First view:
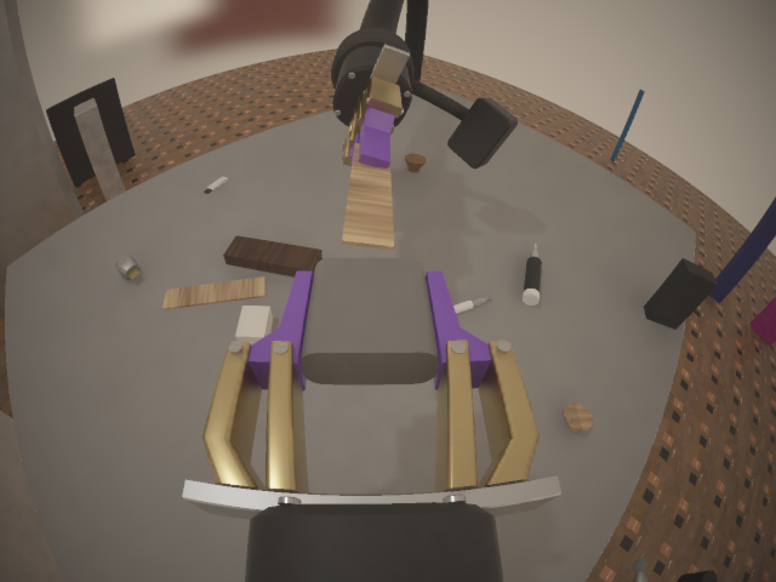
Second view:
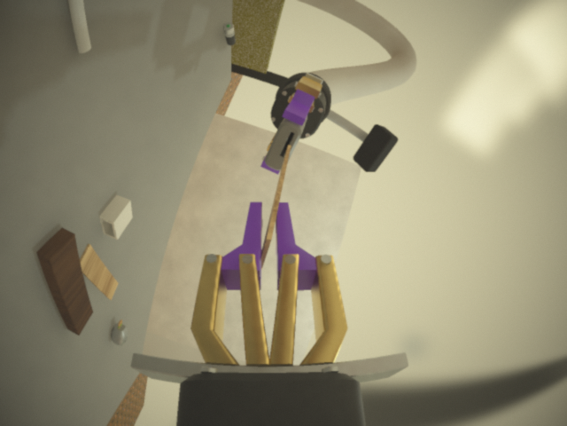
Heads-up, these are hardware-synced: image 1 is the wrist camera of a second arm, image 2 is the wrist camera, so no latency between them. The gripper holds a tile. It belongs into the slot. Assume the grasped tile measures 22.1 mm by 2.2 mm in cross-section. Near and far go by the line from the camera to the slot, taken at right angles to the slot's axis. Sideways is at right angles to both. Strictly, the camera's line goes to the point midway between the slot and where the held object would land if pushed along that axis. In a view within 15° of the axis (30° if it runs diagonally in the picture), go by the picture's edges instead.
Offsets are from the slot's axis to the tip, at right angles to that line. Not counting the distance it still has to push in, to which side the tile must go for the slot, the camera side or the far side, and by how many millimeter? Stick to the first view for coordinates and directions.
To the far side, 3.6 mm.

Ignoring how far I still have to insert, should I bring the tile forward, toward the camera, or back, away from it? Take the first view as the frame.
I should bring it back.

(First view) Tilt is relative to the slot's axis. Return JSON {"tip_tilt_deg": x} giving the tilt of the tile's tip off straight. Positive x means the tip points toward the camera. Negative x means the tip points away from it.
{"tip_tilt_deg": -4}

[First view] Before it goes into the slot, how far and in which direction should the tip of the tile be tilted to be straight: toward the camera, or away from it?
4° toward the camera

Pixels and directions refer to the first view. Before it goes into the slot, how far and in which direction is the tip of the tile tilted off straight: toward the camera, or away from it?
4° away from the camera

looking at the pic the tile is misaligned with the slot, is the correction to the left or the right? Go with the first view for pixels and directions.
to the right

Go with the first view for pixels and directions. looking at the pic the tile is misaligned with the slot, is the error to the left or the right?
to the left
